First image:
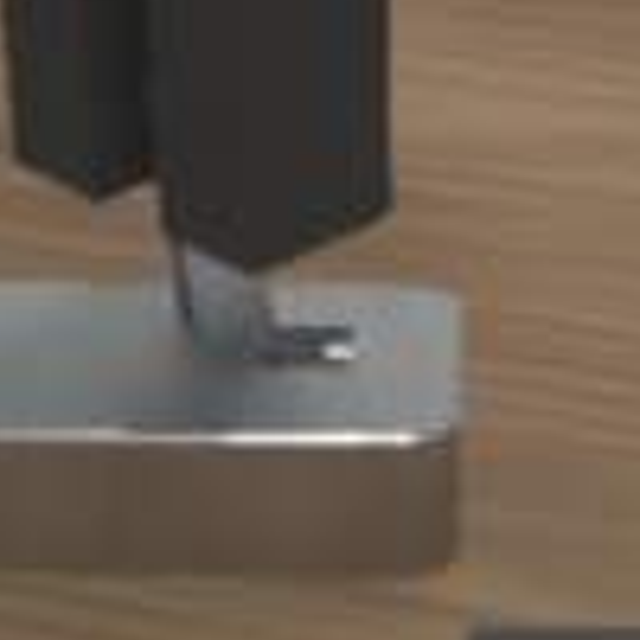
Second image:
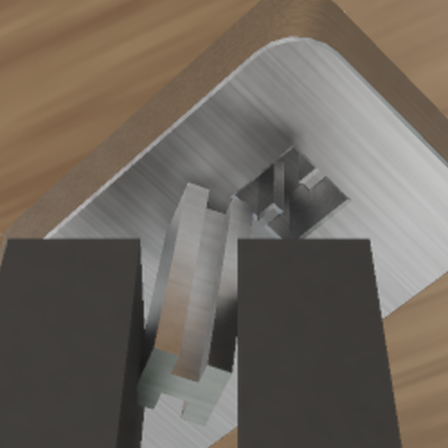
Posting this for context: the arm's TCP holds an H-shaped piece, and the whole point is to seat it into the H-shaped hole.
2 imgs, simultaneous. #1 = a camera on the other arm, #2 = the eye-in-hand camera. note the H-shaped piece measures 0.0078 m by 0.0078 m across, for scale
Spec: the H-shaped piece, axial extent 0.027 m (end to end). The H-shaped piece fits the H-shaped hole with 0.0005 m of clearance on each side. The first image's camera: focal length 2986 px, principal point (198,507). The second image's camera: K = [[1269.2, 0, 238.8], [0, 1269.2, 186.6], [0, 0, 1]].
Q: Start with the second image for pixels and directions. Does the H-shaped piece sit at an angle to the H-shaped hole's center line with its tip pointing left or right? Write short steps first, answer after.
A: Tip at (209,219)
20 mm back along its center line: (188,340)
If it were straight, that would be at (198,321)
The difference has a component of 9.2 px left
At about 10.07 px/mm, that's 9.2 / 10.07 = 0.9 mm
Its rear end leans asin(0.9 / 20) = 3° that way, so its tip points right
Answer: Right

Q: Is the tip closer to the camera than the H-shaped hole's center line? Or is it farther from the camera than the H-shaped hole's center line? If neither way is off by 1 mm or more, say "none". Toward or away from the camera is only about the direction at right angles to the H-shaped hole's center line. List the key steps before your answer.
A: The second image: tip at (209,219), H-shaped hole at (291,198)
The first image: tip at (226,321), H-shaped hole at (306,347)
Let g be the gap along the axis, d the offset away from the second image's camera, and s the offset to the right in the second image
s ≈ -9.0 mm
In the second image it looks 2.3 mm out along the axis: 0.49 g + 0.87 d + 0.06 s = 2.3
In the first image it looks 2.8 mm out along the axis: 0.9 g - 0.28 d - 0.33 s = 2.8
Solving: g = 0.7 mm, d = 2.9 mm
Answer: Farther

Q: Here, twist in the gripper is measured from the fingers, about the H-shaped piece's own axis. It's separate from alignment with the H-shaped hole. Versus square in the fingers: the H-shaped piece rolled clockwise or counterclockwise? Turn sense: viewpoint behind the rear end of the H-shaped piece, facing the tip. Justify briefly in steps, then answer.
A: Across its tip, its midline runs from (176,208) to (241,230)
Square in the fingers, that would run from (175,217) to (244,221)
So it's rolled about 20° clockwise
Answer: Clockwise

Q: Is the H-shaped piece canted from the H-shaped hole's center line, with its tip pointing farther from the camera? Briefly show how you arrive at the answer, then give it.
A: If it were straight, the H-shaped piece would be seen about 31° from end-on
It's seen about 38° from end-on
Its rear end leans 38 - 31 = 7° farther from the camera, so its tip points closer to the camera
Answer: No

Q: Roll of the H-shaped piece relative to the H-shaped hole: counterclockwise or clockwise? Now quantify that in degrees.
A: Counterclockwise, 25°
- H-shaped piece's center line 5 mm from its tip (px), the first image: (219,277)
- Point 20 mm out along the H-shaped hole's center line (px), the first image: (303,160)
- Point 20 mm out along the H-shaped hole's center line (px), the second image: (291,299)
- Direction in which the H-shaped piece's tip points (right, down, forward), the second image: [0.09, -0.58, 0.81]
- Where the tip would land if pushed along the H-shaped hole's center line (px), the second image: (209,216)
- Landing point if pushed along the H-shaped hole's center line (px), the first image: (226,327)
